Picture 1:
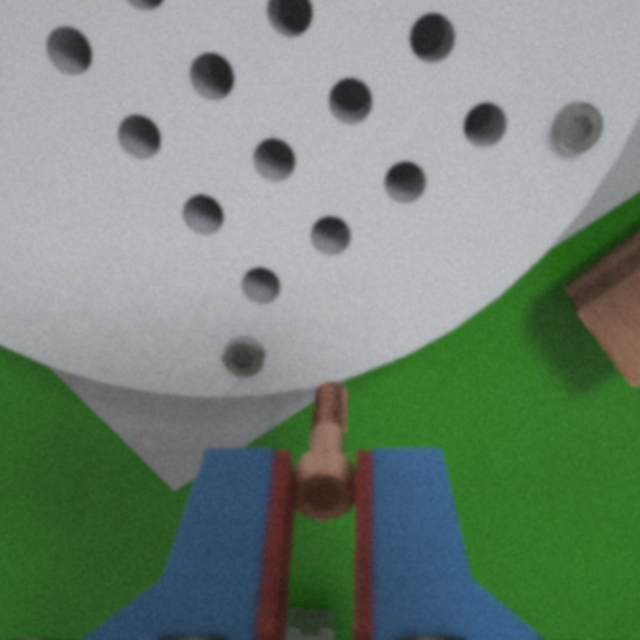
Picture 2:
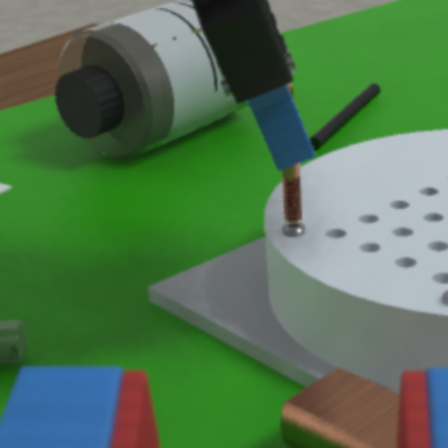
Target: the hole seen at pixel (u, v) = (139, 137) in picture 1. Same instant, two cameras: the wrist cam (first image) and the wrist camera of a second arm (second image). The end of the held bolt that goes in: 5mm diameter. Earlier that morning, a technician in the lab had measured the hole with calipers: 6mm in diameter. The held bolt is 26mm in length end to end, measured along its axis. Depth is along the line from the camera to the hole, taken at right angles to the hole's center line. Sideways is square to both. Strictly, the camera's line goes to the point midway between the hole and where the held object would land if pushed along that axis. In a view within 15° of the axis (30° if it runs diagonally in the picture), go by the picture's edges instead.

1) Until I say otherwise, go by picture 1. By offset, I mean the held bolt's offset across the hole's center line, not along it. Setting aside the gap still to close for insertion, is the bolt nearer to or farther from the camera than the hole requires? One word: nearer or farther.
farther

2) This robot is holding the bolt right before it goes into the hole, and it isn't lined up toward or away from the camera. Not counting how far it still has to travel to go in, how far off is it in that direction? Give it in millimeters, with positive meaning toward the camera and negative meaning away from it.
-18.6 mm

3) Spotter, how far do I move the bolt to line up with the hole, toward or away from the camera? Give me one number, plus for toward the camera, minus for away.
+18.6 mm

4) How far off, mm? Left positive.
-39.6 mm

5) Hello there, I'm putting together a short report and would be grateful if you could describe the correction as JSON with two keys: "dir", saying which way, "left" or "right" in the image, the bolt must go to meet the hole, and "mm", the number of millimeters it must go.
{"dir": "left", "mm": 39.6}
